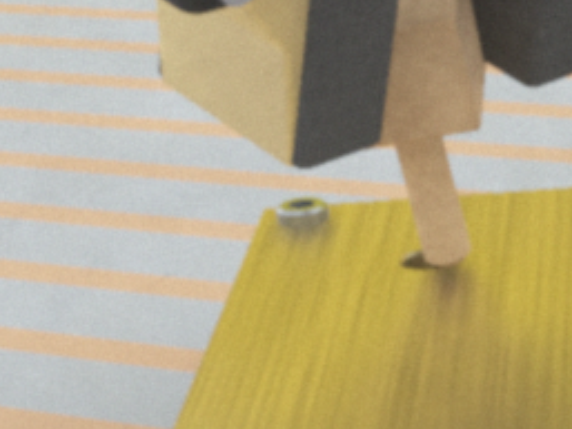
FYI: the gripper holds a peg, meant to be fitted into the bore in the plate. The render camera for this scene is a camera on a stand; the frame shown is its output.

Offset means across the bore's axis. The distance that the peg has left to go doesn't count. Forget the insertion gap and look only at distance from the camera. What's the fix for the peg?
Move it away from the camera.
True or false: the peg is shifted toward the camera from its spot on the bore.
True
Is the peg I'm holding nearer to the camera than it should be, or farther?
It's nearer than it should be.
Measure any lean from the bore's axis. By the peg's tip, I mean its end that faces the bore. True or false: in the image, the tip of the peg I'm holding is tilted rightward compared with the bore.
True
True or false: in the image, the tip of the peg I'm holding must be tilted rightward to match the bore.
False
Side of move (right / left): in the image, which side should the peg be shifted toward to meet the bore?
Left
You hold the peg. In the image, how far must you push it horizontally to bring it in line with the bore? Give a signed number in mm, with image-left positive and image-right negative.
+2.2 mm
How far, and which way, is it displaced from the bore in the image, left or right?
2.2 mm right
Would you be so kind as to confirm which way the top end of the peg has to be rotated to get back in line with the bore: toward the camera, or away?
Away
